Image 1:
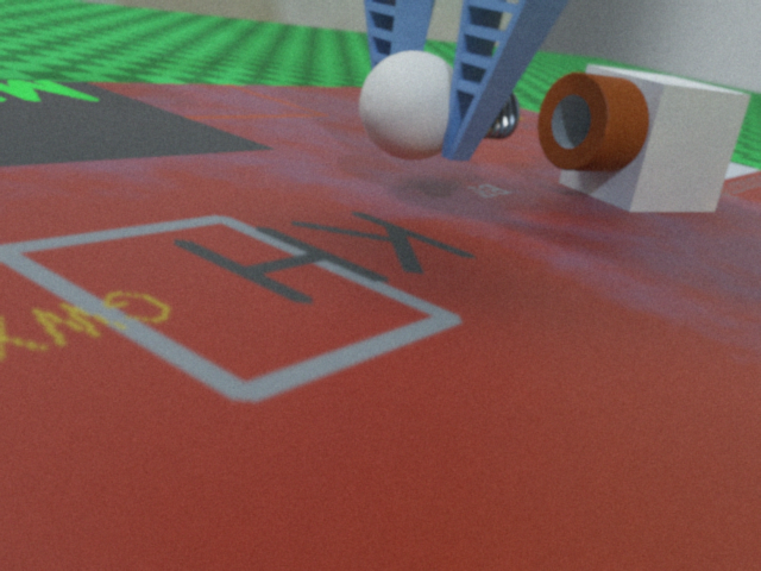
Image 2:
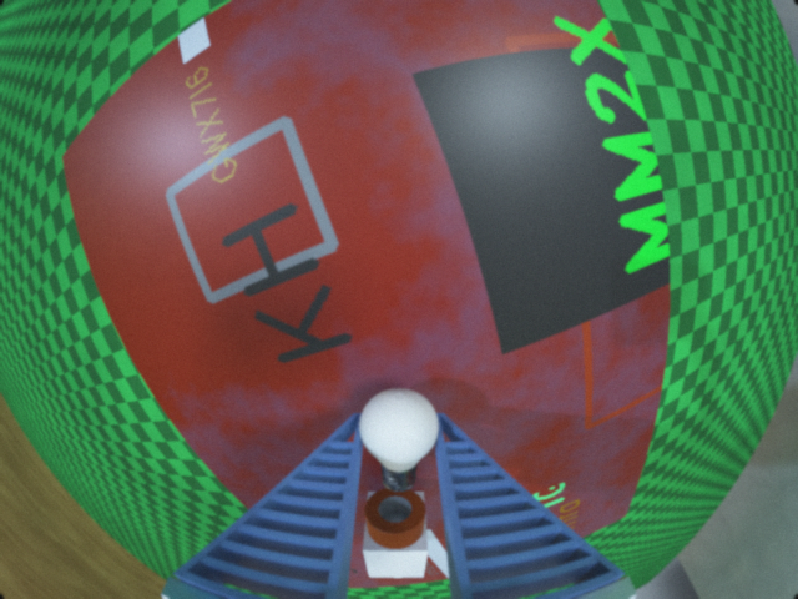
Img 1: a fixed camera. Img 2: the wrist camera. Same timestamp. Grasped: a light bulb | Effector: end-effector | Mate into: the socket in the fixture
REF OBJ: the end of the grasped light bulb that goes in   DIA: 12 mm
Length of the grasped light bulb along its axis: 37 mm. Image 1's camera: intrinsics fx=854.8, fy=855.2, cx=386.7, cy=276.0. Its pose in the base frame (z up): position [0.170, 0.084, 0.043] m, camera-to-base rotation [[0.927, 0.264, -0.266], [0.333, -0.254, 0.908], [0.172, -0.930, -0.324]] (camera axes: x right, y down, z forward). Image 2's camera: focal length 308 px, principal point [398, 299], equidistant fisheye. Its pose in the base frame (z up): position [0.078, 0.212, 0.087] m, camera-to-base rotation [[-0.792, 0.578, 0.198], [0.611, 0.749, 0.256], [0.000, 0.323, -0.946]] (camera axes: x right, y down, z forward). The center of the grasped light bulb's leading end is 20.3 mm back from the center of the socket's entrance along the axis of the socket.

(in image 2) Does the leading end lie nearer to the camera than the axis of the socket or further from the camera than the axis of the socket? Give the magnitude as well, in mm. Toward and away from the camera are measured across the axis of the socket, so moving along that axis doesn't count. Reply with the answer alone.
0.1 mm nearer
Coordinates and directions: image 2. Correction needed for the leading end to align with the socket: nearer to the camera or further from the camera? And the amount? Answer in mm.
0.1 mm further
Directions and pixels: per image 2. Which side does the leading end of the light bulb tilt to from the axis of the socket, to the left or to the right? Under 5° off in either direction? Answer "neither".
neither
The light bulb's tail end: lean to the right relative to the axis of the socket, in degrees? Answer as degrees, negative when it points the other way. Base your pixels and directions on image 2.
0
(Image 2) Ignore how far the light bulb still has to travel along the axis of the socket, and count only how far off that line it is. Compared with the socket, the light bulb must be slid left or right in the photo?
Left
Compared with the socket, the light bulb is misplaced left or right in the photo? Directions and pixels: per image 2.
Right
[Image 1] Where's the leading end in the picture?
[504, 114]
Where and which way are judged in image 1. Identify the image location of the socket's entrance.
[570, 121]
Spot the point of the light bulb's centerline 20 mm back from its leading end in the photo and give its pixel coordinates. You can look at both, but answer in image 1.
[435, 108]
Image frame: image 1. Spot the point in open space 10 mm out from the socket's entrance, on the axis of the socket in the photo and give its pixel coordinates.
[541, 119]
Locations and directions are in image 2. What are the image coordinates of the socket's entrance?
[395, 509]
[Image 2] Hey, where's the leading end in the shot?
[399, 479]
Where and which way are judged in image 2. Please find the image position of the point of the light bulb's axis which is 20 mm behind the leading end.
[399, 440]
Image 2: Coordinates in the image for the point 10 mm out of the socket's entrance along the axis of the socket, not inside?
[394, 495]
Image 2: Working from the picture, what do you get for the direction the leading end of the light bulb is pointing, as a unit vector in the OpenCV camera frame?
[0.00, 0.95, 0.32]
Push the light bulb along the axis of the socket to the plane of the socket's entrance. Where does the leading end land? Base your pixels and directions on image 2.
[399, 509]
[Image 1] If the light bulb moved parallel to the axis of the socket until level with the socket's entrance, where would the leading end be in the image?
[566, 119]
